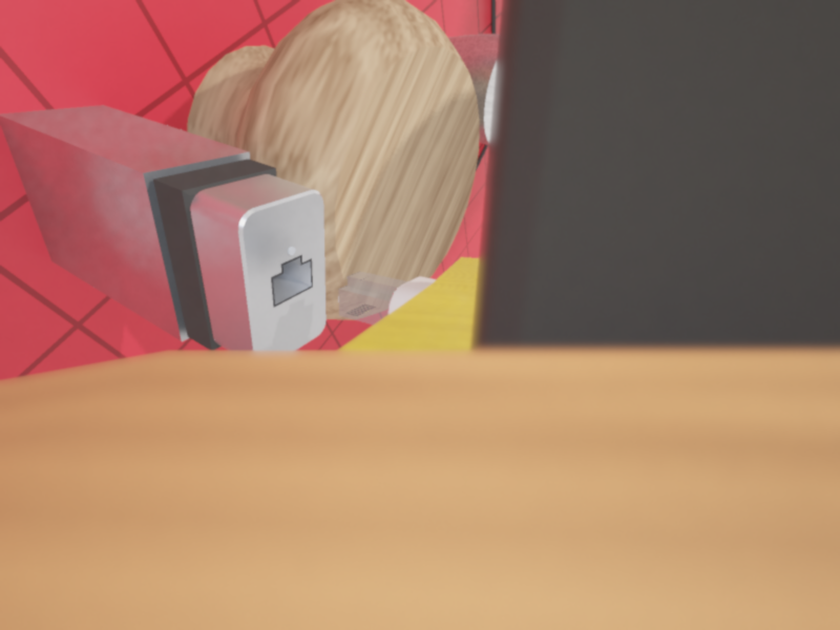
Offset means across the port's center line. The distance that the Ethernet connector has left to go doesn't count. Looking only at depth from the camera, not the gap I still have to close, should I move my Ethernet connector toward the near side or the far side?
Toward the near side.

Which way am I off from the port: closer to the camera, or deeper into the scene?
Deeper into the scene.

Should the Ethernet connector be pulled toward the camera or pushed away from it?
pulled

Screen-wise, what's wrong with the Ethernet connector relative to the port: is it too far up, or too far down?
It's too far up on the screen.

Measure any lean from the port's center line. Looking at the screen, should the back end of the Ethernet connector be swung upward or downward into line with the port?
downward

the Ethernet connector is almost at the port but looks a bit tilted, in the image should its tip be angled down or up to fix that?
its tip should be angled up.

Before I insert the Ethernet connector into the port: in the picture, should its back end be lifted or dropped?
Dropped

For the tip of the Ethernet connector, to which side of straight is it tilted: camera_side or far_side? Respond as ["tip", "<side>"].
["tip", "far_side"]

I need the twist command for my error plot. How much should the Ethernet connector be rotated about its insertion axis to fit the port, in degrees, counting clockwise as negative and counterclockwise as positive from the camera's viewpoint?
8.0°
